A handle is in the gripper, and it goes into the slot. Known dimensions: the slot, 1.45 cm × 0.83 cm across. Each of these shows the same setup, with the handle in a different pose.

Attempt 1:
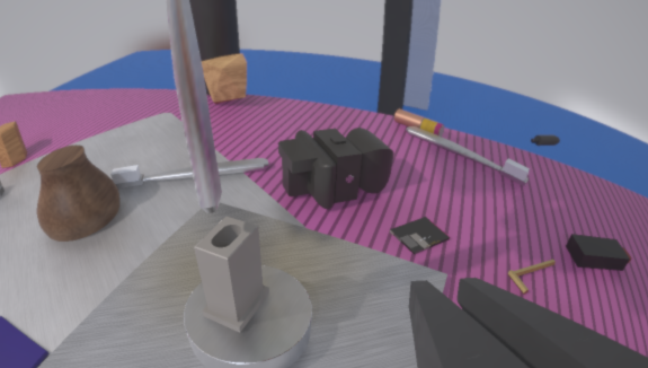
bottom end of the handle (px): x=212, y=207
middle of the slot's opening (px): x=226, y=235
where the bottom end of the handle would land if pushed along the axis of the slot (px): x=216, y=233

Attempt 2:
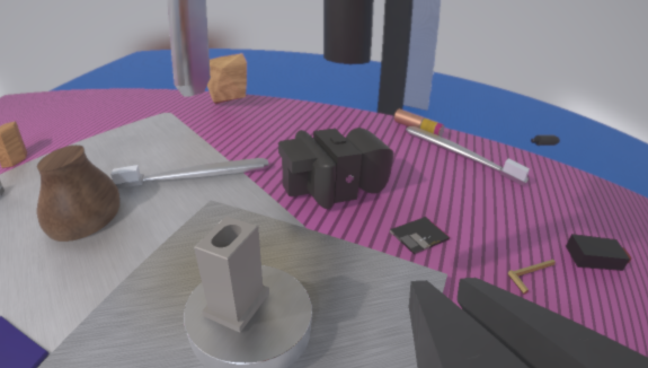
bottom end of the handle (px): x=193, y=93
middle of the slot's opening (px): x=226, y=235
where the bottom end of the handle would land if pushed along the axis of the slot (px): x=215, y=232
